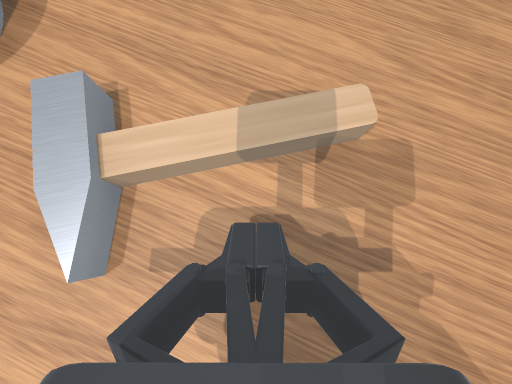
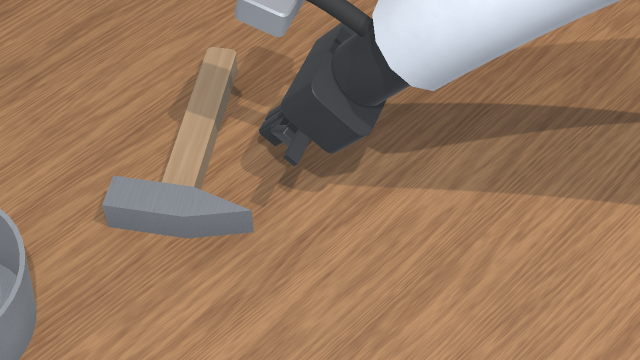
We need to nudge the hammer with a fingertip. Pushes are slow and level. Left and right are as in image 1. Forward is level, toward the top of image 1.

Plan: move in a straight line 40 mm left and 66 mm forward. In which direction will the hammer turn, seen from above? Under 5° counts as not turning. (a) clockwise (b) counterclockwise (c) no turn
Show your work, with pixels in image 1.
The push goes from (256, 238) to (183, 119).
In image 1, it goes mostly up.
The center of mass is at (94, 157). Projected to the push's height, it's at (88, 153).
The push's line passes right of the center of mass.
Pushing up, right of the center of mass, turns it counterclockwise.
Answer: b
